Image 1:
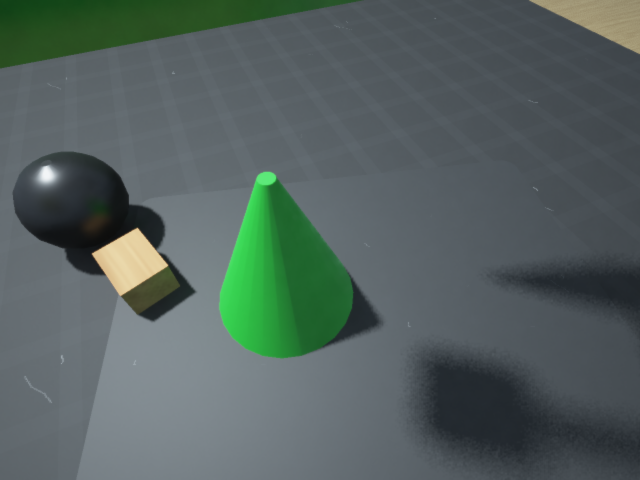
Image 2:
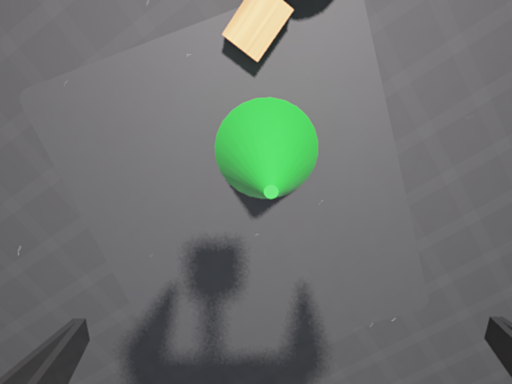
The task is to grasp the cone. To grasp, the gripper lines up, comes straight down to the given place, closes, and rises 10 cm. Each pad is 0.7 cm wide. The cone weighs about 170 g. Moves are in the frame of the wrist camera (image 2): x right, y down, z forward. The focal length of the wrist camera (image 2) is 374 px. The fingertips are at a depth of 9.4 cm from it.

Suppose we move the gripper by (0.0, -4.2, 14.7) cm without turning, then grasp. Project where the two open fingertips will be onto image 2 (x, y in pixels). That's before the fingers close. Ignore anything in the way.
(190, 180) and (346, 180)

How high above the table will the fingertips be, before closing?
6.7 cm

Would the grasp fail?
No.
